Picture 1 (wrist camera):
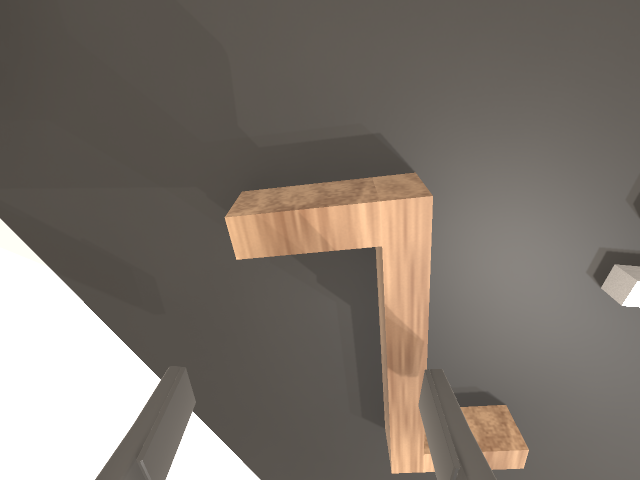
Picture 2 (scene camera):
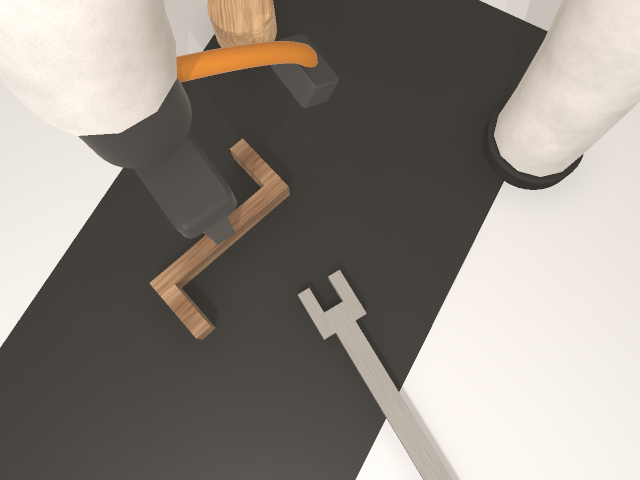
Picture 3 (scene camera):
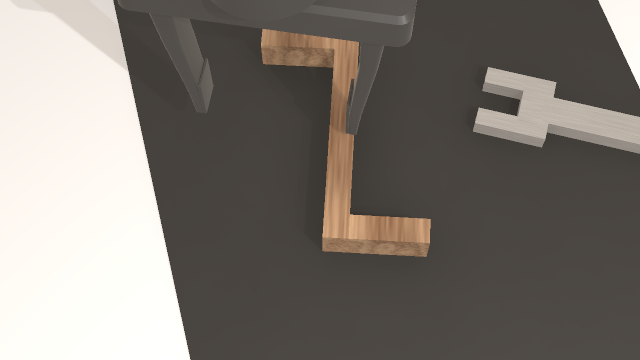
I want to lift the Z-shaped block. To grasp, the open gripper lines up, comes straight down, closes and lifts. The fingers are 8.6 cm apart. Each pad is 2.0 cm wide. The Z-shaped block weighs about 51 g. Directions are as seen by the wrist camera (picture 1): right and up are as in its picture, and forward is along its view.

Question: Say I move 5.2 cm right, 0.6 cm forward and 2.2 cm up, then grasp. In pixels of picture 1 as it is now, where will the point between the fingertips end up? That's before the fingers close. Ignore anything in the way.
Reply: (438, 322)

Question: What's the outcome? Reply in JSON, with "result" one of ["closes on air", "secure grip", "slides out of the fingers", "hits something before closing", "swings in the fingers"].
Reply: {"result": "secure grip"}
